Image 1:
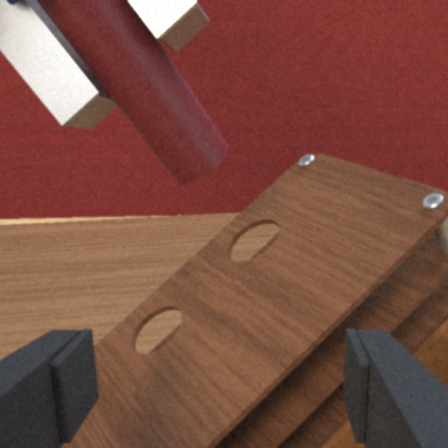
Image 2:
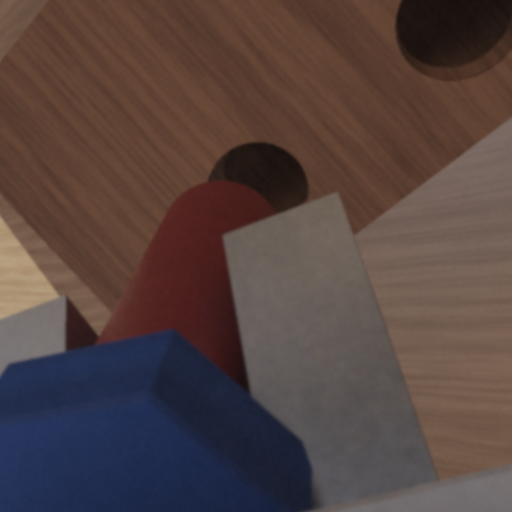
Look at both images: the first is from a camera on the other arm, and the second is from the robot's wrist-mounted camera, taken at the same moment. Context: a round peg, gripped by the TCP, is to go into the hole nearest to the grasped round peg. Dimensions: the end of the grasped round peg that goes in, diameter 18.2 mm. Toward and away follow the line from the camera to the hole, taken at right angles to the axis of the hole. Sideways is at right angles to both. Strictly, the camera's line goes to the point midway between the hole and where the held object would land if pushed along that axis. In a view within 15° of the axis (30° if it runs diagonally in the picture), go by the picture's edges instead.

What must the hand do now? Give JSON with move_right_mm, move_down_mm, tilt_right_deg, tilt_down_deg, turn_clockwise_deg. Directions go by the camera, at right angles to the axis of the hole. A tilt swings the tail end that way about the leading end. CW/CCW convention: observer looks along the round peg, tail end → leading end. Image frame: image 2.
{"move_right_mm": 0.5, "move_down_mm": 1.2, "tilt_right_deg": -4, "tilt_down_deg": -3, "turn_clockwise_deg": 0}
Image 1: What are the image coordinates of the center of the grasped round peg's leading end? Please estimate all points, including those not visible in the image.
[201, 163]
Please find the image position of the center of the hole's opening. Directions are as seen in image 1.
[253, 239]
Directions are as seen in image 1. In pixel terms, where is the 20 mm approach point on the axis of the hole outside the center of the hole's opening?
[221, 192]
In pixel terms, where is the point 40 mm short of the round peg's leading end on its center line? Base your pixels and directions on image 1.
[108, 33]
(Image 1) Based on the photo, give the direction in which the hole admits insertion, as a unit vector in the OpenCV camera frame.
[0.45, 0.61, 0.65]
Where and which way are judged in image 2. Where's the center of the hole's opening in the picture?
[256, 192]
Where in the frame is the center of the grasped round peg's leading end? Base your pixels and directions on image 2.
[220, 238]
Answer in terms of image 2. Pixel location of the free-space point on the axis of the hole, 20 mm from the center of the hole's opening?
[236, 224]
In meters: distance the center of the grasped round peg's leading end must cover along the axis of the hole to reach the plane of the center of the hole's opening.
0.032 m
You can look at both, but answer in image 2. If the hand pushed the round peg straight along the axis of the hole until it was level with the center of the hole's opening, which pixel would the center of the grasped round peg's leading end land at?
[254, 186]
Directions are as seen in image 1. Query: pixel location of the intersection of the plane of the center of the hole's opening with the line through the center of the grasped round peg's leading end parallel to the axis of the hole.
[253, 242]
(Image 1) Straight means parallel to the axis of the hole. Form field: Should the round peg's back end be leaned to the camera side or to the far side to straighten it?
The back end should be leaned 5° to the camera side.
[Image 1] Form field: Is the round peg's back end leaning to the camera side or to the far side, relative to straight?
The back end leans 5° to the far side.
